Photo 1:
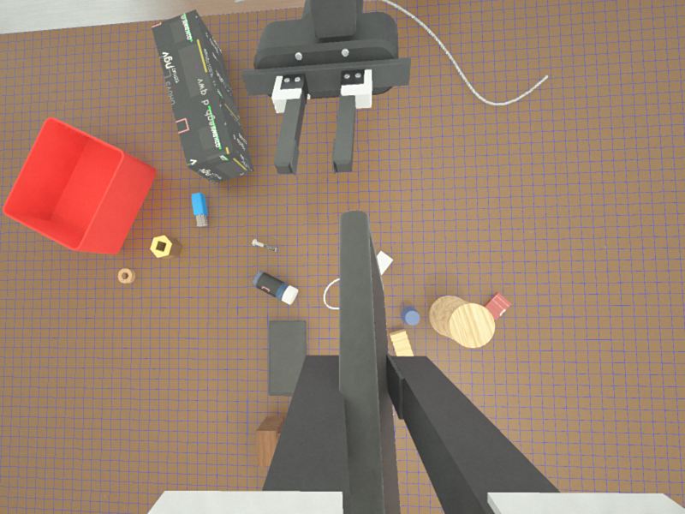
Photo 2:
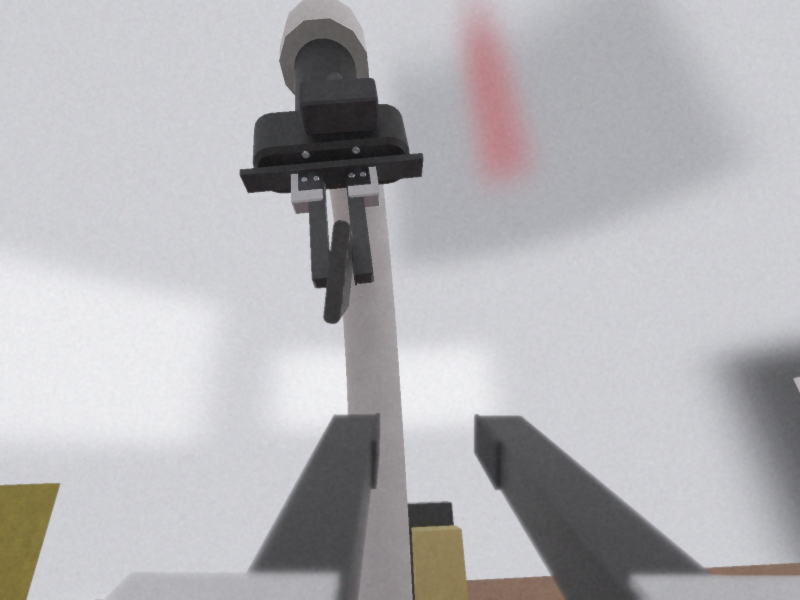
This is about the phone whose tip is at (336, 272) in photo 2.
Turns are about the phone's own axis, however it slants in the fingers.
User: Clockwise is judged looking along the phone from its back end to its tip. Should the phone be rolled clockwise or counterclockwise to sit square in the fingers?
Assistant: Clockwise
